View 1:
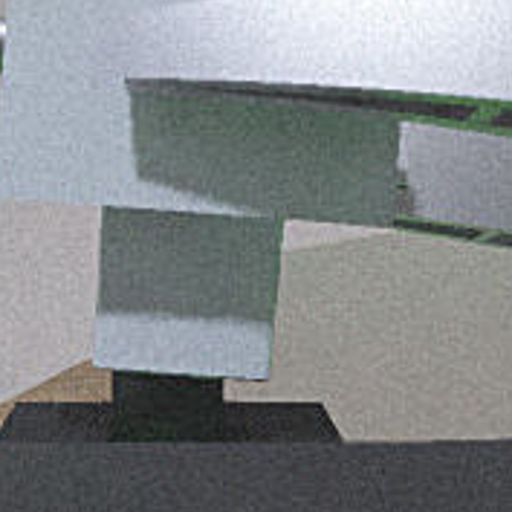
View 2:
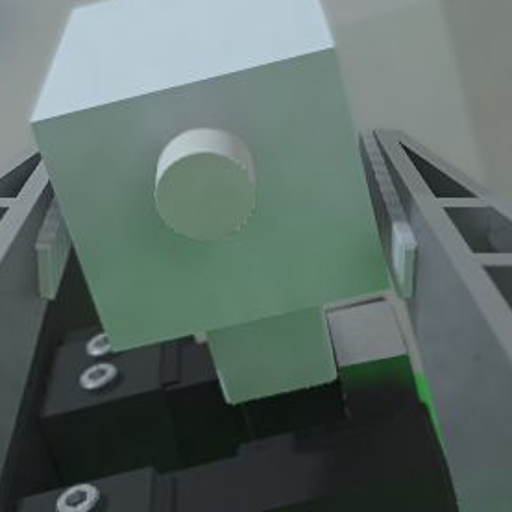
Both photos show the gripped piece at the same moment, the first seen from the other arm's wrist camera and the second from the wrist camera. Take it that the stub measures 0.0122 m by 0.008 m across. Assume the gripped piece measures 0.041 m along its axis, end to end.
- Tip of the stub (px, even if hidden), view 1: [168, 355]
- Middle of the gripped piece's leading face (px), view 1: [181, 362]
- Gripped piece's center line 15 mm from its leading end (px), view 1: [193, 212]
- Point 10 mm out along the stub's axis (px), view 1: [168, 266]
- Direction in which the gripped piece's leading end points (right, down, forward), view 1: [-0.07, 0.98, 0.21]
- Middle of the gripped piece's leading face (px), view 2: [277, 348]
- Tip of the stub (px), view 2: [365, 331]
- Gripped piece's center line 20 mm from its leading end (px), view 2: [235, 201]
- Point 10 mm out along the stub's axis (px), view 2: [351, 257]
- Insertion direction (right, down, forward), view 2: [0.21, 0.93, 0.31]
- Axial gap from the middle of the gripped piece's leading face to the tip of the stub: 1.0 mm
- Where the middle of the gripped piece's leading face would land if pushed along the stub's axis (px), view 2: [279, 355]
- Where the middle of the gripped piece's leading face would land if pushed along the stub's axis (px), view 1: [181, 371]
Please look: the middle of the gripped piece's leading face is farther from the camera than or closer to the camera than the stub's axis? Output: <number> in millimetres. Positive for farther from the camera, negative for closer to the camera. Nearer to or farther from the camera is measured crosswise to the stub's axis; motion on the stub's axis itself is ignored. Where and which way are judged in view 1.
-10.5
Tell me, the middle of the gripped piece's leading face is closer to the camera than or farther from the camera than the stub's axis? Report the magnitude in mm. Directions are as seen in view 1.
10.5 mm closer
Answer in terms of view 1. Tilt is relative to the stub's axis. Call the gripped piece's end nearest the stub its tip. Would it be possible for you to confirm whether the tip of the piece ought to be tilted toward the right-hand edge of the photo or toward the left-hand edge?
It ought to be tilted toward the right-hand edge.
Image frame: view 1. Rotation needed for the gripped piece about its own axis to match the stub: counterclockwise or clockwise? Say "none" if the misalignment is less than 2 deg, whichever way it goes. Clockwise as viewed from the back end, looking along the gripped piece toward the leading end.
none
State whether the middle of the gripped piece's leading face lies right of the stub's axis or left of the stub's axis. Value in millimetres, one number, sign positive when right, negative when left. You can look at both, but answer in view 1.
1.4
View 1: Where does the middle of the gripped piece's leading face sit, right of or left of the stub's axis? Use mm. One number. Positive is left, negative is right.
-1.4
